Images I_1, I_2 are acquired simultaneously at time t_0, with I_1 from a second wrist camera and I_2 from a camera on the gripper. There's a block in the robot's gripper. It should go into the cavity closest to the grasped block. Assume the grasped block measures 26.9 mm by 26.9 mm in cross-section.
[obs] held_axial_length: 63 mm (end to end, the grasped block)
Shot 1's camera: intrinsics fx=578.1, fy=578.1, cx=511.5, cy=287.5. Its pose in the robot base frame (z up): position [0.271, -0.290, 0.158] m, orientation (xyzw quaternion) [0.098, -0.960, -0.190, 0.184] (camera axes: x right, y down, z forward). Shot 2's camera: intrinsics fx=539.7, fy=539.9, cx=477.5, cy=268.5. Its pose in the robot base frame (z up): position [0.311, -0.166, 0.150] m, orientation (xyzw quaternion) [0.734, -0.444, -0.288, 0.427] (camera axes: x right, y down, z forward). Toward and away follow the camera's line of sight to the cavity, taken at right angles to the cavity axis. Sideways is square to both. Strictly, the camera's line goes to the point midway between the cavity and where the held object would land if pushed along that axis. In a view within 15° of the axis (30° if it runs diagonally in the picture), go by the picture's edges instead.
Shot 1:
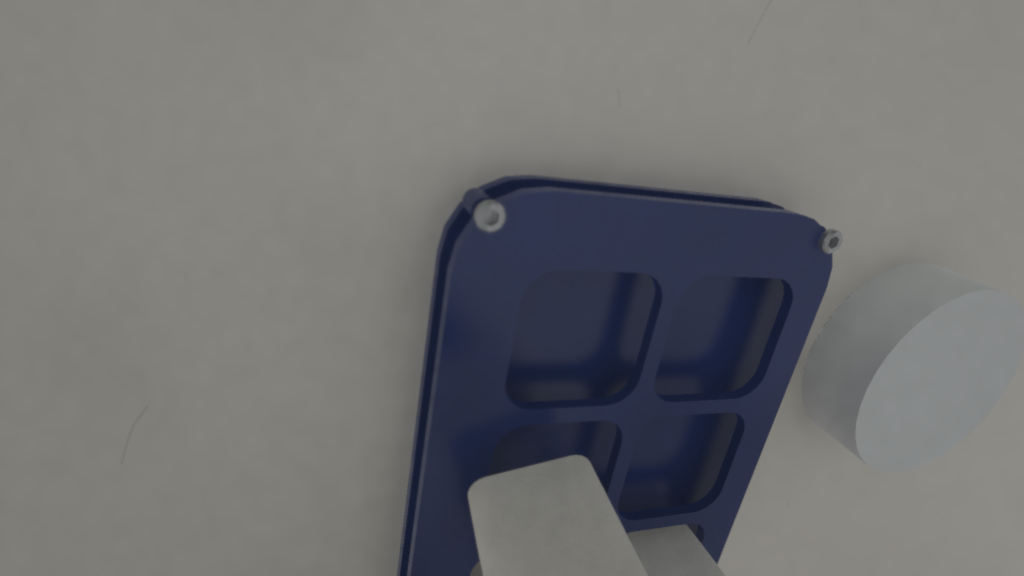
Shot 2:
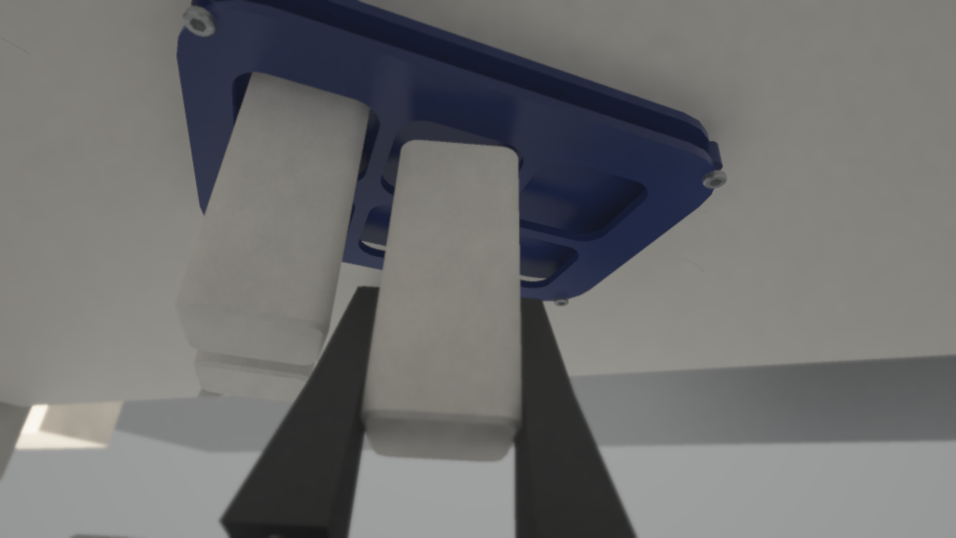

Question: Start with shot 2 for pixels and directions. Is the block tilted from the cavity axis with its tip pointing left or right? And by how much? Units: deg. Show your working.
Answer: Tip at (458, 181)
50 mm back along its center line: (444, 374)
If it were straight, that would be at (442, 382)
The difference has a component of 1.1 px right
At about 5.1 px/mm, that's 1.1 / 5.1 = 0.2 mm
Its back end leans asin(0.2 / 50) = 0° that way
Answer: 0 degrees
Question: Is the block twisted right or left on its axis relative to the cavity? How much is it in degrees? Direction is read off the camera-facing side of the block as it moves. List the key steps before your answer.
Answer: Across its tip, its midline runs from (406, 177) to (508, 185)
Matched to the cavity, that would run from (408, 167) to (505, 194)
So it's rolled about 16° left
Answer: 16 degrees left
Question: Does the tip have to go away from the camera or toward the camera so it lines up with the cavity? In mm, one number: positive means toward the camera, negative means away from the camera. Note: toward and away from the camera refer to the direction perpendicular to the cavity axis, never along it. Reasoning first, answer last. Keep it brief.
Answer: Shot 2: tip at (458, 181), cavity at (449, 173)
Shot 1: tip at (533, 509), cavity at (552, 480)
Let g be the gap along the axis, d the offset away from shot 2's camera, and s the offset to the right in shot 2
s ≈ 2.3 mm
In shot 2 it looks 1.8 mm out along the axis: 0.79 g + 0.61 d - 0.01 s = 1.8
In shot 1 it looks -6.7 mm across the axis (right is positive): 0.95 d + 0.3 s = -6.7
Solving: g = 8.3 mm, d = -7.8 mm
Answer: -7.8
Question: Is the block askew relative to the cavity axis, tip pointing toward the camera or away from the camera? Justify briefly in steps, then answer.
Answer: Tip at (458, 181)
50 mm back along its center line: (444, 374)
If it were straight, that would be at (442, 382)
The difference has a component of 6.7 px toward the camera
At about 1.47 px/mm, that's 6.7 / 1.47 = 4.6 mm
Its back end leans asin(4.6 / 50) = 5° that way, so its tip points away from the camera
Answer: away
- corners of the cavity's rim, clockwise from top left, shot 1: (497, 427), (628, 418), (598, 525), (475, 541)
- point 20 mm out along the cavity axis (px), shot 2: (444, 237)
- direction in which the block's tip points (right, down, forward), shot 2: [0.03, -0.84, 0.55]
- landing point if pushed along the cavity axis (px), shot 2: (460, 154)
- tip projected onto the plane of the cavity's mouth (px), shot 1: (520, 483)
